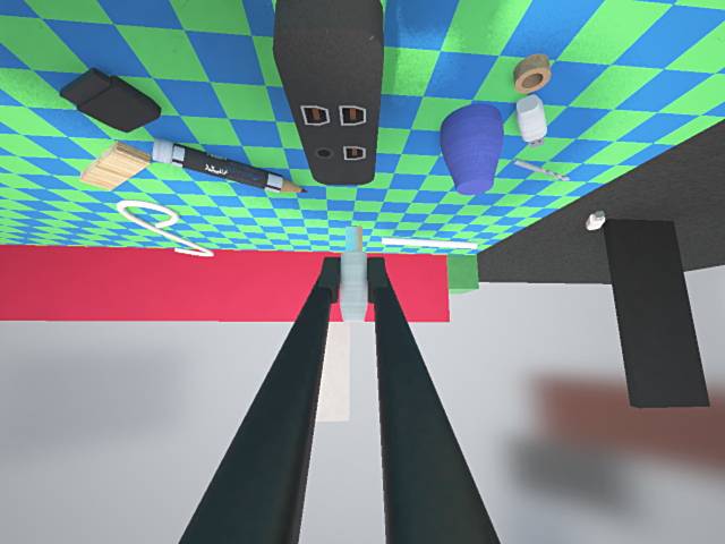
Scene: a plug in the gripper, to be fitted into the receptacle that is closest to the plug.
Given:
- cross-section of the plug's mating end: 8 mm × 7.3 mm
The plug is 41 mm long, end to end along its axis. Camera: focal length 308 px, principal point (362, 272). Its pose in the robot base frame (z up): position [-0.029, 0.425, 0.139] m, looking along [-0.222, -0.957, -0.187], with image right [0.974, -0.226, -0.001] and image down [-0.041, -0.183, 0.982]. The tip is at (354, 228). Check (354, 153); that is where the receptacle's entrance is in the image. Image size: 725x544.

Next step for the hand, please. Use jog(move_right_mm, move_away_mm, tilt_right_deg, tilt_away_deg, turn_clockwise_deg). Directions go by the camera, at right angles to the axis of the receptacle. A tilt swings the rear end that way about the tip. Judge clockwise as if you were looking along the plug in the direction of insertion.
jog(0.0, 0.2, 0, 0, 0)
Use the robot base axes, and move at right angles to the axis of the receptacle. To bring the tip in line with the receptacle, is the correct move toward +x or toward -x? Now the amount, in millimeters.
0.1 mm -x
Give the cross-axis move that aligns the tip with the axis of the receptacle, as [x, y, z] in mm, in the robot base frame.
[-0.1, -0.2, 0.0]
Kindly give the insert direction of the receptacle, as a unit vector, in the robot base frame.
[0.00, 0.00, -1.00]
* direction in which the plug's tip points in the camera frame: [0.00, -0.98, 0.19]
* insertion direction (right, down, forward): [0.00, -0.98, 0.19]
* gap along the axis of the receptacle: 37.0 mm
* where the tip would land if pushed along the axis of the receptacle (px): (354, 152)
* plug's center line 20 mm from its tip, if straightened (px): (354, 272)
